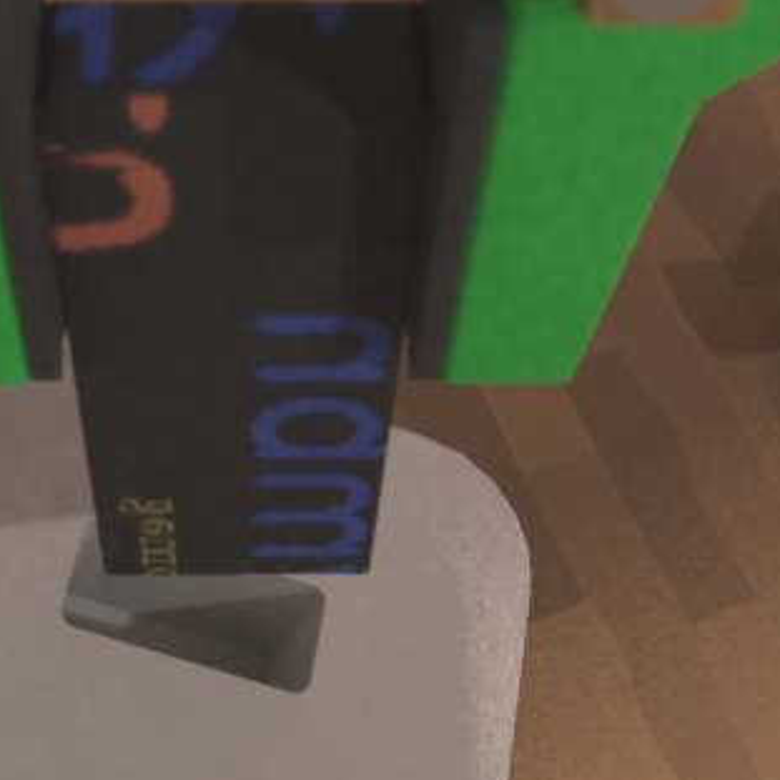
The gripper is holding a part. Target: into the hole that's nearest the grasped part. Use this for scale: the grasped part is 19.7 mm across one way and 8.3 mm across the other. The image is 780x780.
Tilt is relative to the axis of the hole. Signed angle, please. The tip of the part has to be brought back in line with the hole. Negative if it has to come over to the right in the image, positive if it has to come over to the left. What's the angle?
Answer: 16°

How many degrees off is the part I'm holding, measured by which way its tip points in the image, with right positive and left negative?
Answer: 16°

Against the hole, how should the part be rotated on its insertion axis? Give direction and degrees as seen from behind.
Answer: Clockwise 12°

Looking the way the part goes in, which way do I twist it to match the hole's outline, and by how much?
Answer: Clockwise, 12°

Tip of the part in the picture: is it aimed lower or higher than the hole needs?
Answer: lower

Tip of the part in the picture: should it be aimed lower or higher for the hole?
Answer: higher

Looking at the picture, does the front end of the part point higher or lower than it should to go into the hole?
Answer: lower

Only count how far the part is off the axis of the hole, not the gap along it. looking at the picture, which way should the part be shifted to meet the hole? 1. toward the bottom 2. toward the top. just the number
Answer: 1

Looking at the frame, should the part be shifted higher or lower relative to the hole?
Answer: Lower
